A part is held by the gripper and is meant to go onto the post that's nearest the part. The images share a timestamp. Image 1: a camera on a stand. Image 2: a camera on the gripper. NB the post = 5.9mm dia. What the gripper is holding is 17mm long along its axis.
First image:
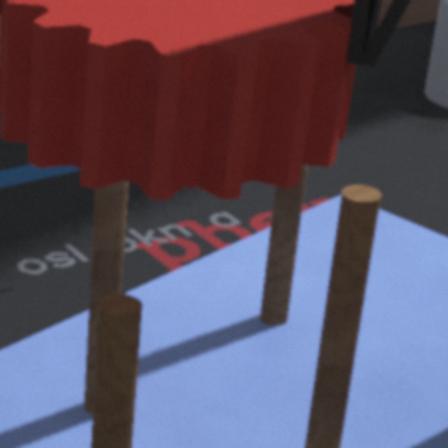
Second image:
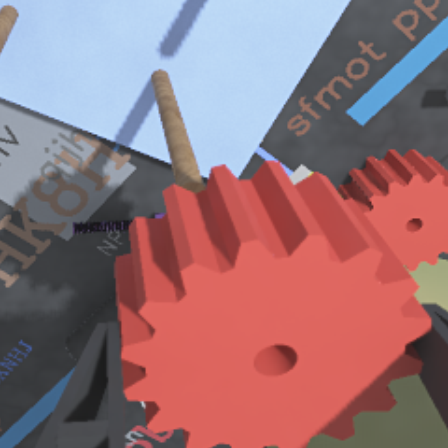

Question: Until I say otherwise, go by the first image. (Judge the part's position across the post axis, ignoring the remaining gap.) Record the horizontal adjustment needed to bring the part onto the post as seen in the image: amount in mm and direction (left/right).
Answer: 4.6 mm left

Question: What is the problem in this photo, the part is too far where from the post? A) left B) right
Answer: B

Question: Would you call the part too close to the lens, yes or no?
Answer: No
